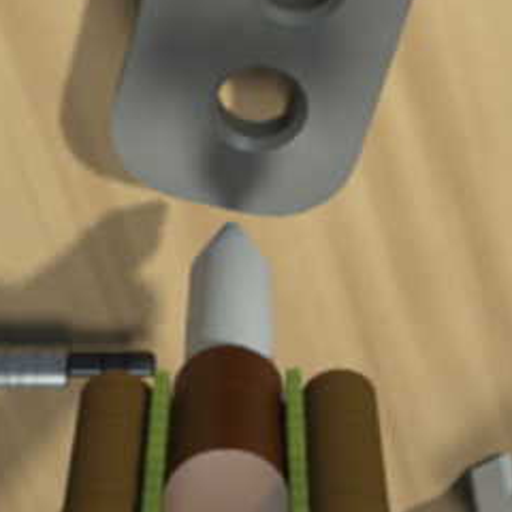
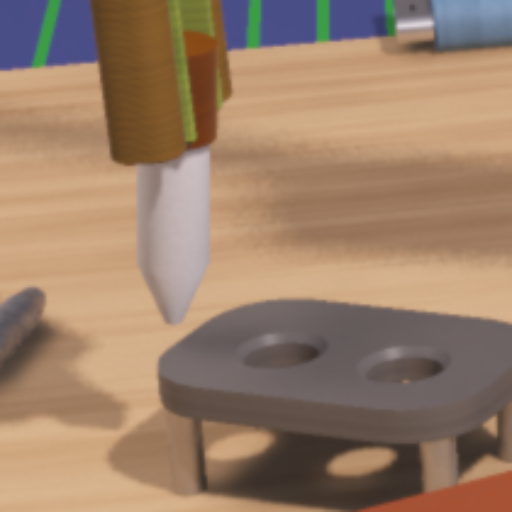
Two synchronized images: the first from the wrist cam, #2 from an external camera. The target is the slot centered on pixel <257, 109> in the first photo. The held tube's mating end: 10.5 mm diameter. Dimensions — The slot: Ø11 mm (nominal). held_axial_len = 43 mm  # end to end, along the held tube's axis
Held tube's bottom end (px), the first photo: (231, 229)
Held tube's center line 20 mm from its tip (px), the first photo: (229, 337)
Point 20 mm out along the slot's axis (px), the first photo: (259, 213)
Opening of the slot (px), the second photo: (281, 349)
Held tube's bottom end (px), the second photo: (173, 321)
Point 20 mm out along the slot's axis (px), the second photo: (270, 220)
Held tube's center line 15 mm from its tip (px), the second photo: (173, 225)
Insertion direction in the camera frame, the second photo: [0.04, 0.97, 0.22]
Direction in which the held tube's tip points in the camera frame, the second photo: [-0.05, 0.97, 0.23]
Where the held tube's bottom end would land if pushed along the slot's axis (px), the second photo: (175, 340)
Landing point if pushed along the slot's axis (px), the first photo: (231, 214)
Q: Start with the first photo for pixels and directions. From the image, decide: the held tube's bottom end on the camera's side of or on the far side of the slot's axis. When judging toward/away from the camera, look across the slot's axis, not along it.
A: Far side
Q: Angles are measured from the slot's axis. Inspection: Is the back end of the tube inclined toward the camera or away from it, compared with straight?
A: The back end is inclined 5° toward the camera.
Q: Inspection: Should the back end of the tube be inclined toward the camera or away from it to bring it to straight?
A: The back end should be inclined 5° away from the camera.
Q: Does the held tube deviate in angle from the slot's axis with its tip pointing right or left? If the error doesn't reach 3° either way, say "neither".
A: neither
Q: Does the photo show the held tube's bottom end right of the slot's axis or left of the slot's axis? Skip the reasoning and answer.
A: Left
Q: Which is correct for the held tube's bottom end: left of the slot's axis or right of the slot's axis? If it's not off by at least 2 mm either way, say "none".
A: Left
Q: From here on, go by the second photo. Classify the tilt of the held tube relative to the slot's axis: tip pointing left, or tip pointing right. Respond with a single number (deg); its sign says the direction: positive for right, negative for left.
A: -5
